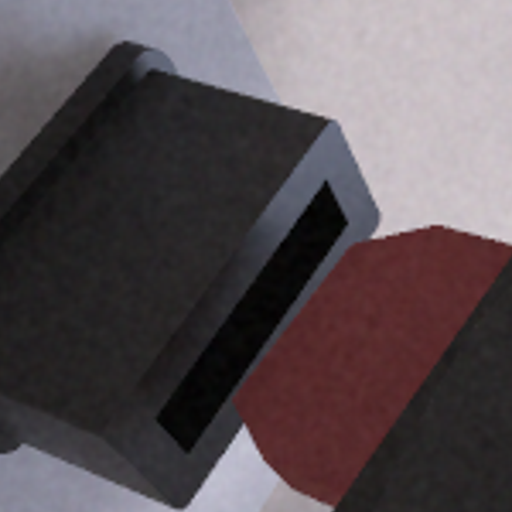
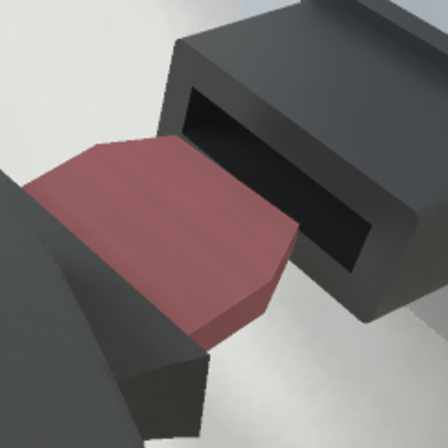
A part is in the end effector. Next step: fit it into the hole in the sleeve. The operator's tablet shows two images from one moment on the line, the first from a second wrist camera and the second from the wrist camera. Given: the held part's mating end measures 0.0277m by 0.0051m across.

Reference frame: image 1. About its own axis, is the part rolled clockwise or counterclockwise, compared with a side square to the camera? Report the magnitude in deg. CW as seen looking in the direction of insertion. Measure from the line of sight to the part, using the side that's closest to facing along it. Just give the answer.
clockwise, 24 degrees
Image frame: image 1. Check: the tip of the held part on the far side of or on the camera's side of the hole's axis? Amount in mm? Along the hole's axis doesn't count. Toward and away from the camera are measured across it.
0 mm
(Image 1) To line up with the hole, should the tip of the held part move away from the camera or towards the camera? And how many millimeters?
0 mm
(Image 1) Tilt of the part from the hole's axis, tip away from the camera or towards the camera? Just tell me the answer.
away
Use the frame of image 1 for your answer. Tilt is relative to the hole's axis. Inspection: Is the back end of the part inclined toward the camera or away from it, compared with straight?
The back end is inclined 10° toward the camera.
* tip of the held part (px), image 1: [302, 331]
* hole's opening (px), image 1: [258, 313]
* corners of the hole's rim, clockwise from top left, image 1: [326, 179], [348, 223], [188, 455], [154, 418]
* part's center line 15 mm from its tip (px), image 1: [420, 372]
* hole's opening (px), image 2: [267, 174]
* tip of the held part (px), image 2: [232, 189]
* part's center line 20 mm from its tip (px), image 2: [93, 274]
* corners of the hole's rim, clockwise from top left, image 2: [192, 85], [372, 225], [351, 273], [181, 133]
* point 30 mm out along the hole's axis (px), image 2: [48, 258]
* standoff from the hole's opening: 5 mm
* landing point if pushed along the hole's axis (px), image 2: [268, 175]
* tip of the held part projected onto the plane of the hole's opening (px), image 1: [257, 315]
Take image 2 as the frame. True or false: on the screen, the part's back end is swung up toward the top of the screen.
False
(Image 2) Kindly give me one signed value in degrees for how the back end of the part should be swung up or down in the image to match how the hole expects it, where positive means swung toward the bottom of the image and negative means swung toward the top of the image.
-9°
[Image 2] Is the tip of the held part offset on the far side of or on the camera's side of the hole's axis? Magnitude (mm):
0 mm
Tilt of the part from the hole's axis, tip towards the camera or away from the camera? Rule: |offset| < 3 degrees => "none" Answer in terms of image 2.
towards
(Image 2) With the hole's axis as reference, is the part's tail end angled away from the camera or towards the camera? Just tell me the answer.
away
